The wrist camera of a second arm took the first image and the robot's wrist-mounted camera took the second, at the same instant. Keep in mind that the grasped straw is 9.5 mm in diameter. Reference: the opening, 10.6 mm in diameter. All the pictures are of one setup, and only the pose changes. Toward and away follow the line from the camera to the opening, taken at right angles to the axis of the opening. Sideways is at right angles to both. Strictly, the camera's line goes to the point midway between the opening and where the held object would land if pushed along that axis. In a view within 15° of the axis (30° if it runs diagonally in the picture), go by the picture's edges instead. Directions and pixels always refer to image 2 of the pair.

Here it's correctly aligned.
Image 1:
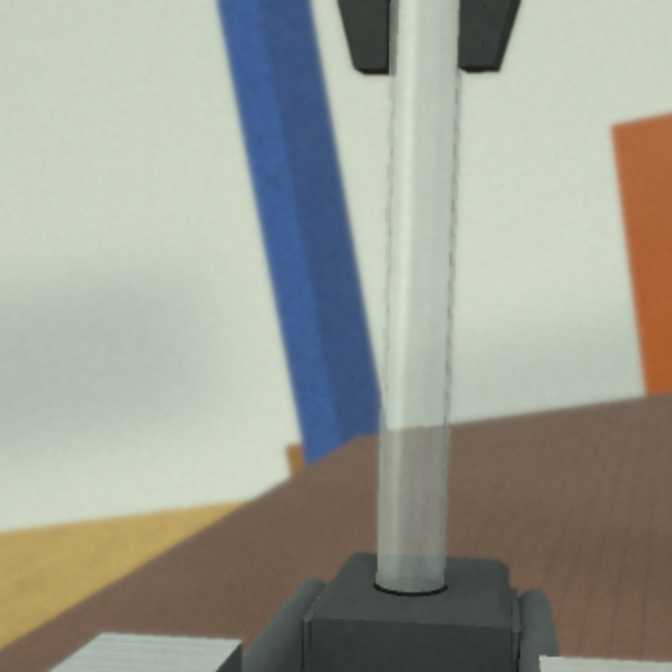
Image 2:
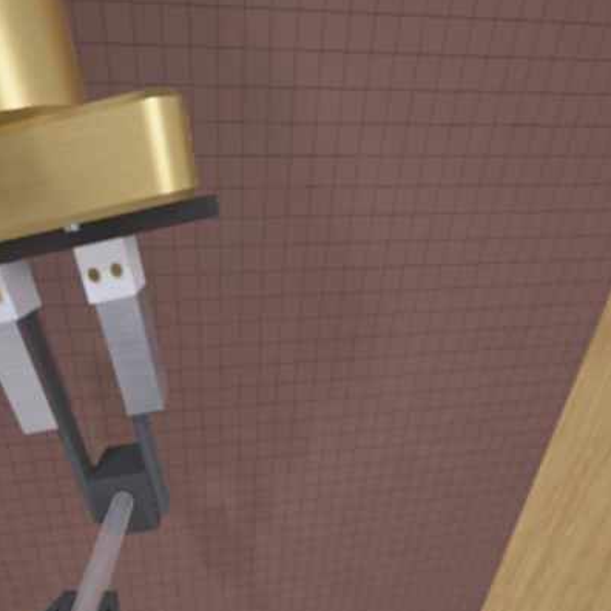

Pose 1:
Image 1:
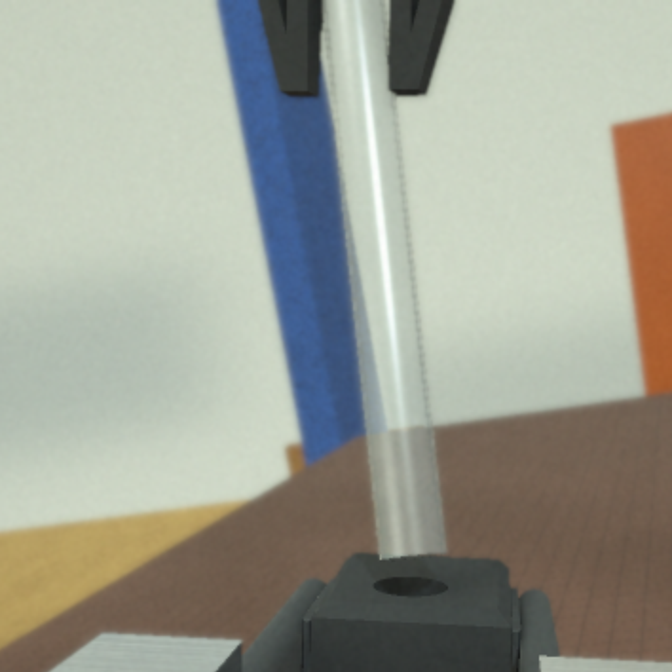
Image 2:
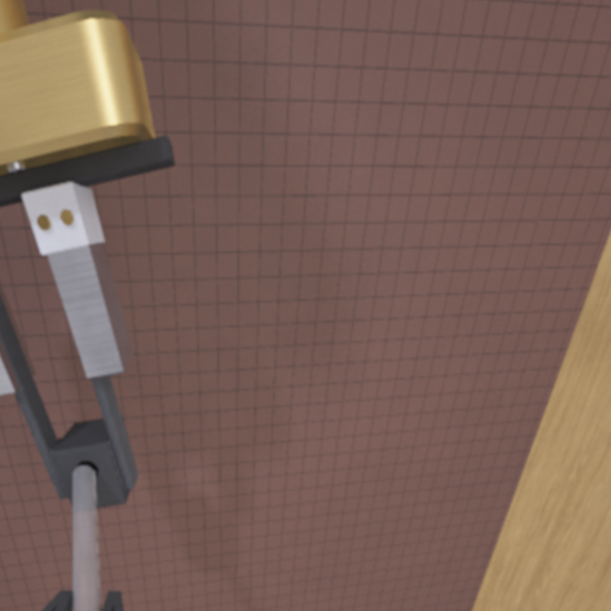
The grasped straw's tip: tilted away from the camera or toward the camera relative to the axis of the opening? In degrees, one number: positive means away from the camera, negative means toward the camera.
-5
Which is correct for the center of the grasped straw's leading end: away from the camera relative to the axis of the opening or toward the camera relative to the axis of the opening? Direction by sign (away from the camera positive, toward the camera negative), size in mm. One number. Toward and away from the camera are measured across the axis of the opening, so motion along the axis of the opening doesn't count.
0.0
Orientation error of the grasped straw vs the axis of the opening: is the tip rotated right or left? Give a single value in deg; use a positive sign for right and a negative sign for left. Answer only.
-18
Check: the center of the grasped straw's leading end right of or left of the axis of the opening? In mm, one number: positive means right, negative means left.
-0.5
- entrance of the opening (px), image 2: (87, 471)
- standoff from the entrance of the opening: 4.4 mm

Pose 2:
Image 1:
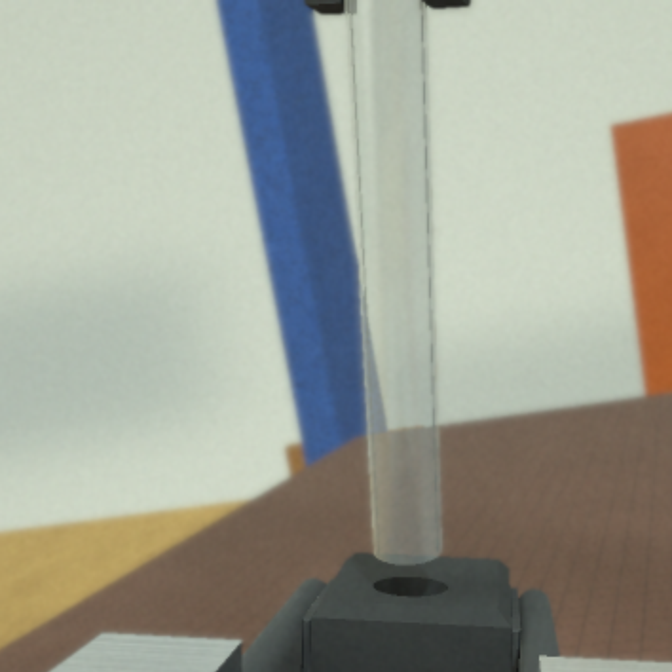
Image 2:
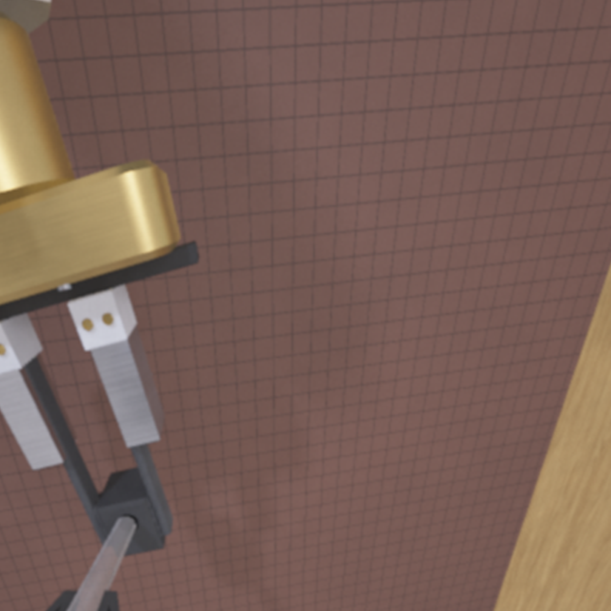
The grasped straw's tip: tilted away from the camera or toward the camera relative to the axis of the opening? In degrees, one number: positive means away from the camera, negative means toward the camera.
11
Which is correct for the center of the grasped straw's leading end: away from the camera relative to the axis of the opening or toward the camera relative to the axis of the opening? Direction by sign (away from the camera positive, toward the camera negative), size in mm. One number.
-2.0
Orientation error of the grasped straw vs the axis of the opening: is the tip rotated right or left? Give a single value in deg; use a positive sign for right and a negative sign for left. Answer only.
4
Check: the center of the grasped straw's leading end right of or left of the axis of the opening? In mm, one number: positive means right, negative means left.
-1.0
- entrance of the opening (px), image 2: (128, 523)
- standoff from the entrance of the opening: 5.7 mm

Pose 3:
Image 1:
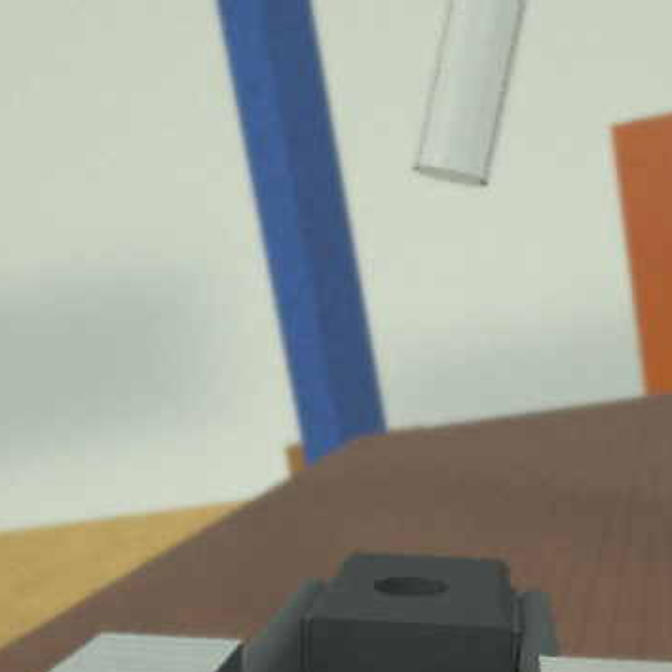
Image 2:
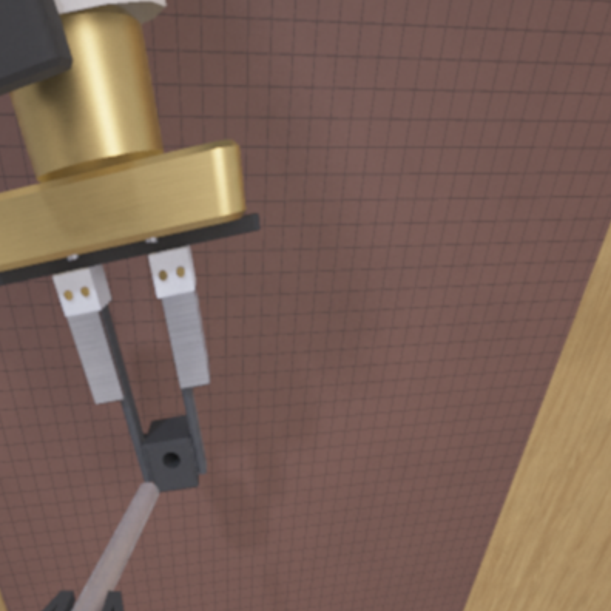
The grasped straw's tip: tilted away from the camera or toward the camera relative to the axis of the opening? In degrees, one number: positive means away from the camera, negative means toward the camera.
-7
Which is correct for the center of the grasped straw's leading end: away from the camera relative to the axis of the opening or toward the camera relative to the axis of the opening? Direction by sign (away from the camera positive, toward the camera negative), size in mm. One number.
-7.3
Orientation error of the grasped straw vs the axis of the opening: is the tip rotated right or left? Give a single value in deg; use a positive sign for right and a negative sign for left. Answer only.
8
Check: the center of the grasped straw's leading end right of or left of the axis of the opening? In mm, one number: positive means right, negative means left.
-7.8
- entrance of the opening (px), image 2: (171, 460)
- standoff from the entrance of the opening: 54.5 mm

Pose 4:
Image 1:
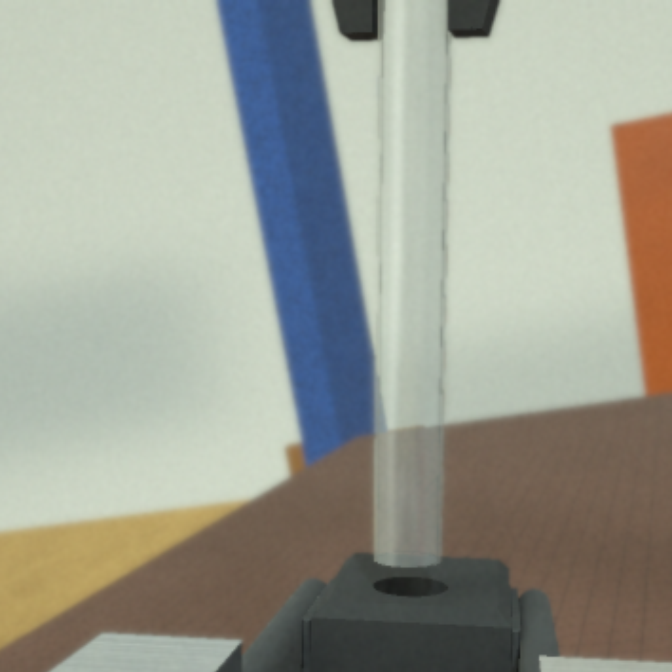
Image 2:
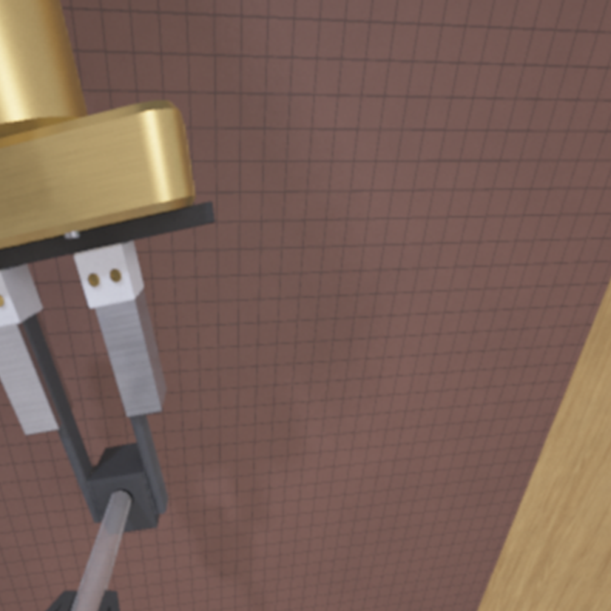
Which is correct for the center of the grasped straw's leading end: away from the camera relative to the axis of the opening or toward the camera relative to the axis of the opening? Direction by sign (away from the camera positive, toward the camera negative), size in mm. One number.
-1.8
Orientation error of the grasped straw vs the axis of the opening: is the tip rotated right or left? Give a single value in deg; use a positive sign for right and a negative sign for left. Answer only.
-1
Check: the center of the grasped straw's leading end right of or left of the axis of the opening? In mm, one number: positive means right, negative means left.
-0.7
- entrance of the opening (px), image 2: (122, 498)
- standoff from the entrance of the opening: 4.4 mm

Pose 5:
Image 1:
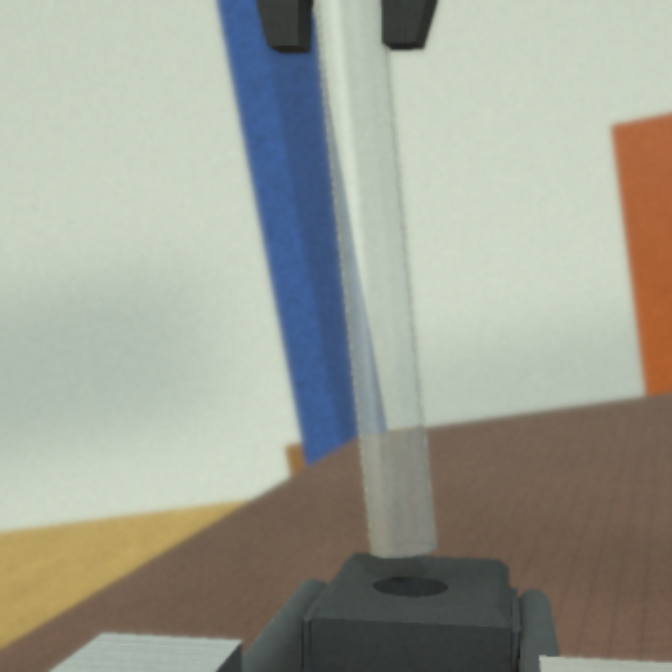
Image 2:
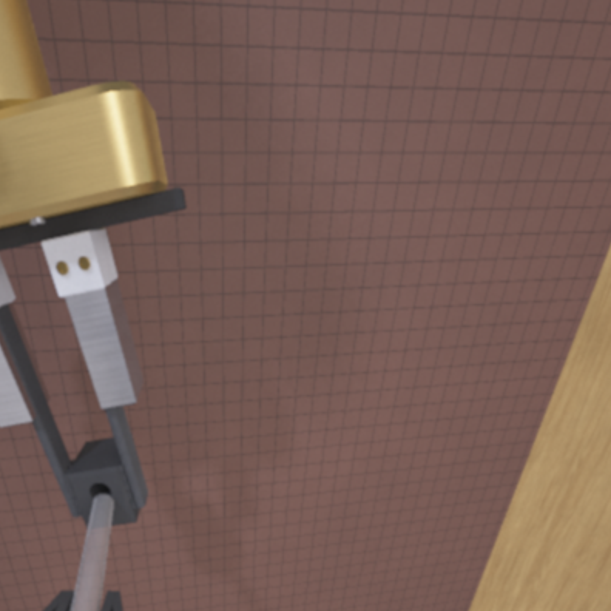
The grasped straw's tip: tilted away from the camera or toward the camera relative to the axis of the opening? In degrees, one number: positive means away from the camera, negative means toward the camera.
4
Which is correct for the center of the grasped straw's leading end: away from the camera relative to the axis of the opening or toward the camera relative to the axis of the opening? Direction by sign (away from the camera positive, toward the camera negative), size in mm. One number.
2.1
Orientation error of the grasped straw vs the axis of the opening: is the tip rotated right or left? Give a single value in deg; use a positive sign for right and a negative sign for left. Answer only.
-6
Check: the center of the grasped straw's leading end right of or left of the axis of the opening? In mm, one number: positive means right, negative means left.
3.3
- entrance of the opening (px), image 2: (100, 492)
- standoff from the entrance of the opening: 4.4 mm
